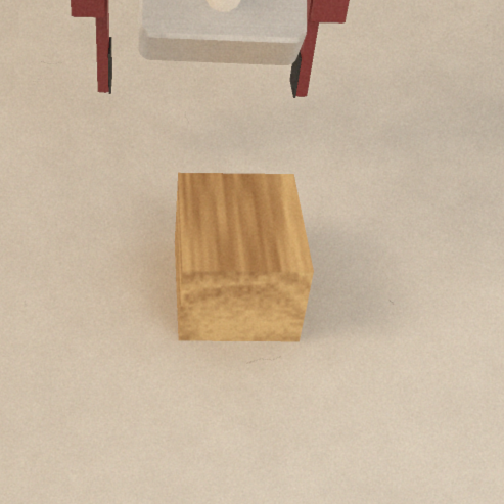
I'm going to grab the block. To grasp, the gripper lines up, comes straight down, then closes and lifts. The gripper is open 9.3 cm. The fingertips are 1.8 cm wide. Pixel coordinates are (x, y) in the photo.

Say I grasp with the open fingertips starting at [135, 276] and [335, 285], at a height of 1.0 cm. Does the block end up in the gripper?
Yes
